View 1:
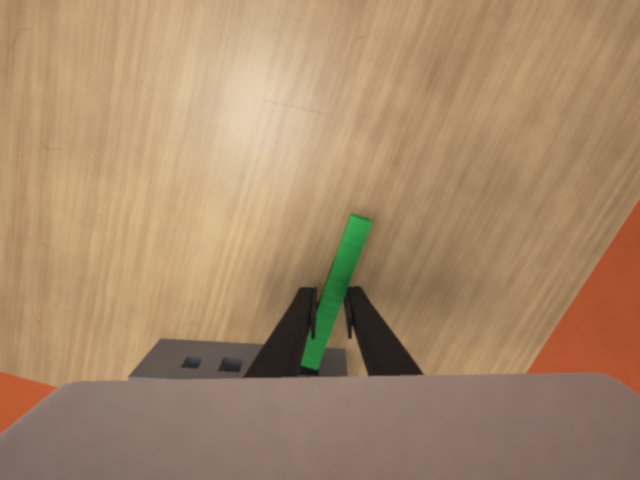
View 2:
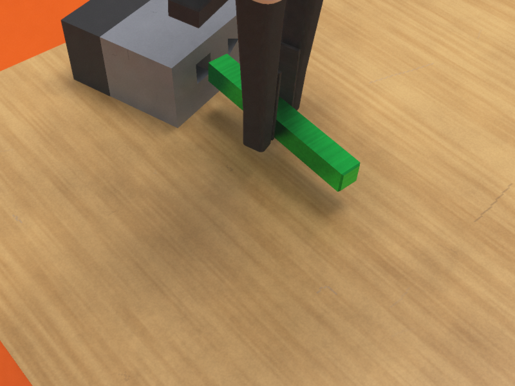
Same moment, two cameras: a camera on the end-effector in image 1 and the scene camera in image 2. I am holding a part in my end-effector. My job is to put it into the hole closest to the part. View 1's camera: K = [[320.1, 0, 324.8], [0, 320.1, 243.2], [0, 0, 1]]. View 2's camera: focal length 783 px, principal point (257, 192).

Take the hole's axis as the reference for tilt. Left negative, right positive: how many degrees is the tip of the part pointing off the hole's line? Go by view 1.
-15.2°

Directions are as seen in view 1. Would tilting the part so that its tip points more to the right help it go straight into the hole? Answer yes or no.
yes

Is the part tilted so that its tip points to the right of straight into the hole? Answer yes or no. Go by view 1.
no

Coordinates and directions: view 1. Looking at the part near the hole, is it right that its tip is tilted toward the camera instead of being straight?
Yes

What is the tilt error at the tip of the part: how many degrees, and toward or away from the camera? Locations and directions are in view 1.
4.3° toward the camera

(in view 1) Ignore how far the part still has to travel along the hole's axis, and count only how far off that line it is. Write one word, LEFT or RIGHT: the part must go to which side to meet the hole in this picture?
RIGHT

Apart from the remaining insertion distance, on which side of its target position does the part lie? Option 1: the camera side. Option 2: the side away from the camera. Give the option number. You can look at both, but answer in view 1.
1

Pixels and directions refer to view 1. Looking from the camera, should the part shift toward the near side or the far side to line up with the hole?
Far side

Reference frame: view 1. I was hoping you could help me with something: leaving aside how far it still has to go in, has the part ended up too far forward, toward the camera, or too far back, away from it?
forward
